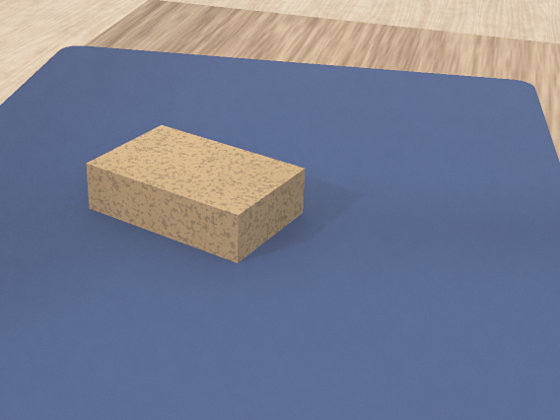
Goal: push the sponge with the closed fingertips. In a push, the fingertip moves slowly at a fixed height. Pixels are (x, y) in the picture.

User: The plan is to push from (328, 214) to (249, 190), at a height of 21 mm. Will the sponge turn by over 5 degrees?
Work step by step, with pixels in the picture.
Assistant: In the picture, it goes mostly left.
The center of mass is at (196, 188). Projected to the push's height, it's at (196, 174).
The push's line passes through the center of mass.
Pushing left, through the center of mass, slides it with almost no turn.
Answer: No.
